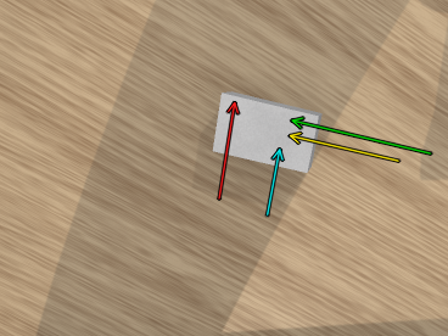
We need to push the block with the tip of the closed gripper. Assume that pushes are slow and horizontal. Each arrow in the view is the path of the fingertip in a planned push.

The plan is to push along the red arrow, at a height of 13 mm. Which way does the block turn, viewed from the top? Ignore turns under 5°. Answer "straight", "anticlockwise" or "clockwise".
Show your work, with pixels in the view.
The push goes from (219, 198) to (234, 102).
In the view, it goes mostly up.
The center of mass is at (268, 131).
The push's line passes left of the center of mass.
Pushing up, left of the center of mass, turns it clockwise.
Answer: clockwise
